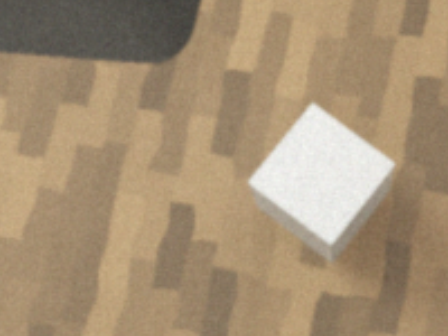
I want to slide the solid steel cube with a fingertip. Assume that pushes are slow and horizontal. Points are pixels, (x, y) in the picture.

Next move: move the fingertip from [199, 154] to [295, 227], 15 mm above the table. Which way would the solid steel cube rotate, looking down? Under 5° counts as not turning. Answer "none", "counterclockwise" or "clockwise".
counterclockwise
